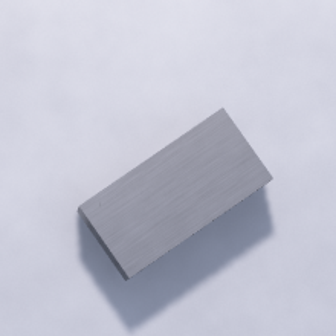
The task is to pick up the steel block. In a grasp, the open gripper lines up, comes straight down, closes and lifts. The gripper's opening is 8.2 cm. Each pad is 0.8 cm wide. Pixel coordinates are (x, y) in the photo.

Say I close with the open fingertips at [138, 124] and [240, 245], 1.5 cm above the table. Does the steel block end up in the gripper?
Yes.
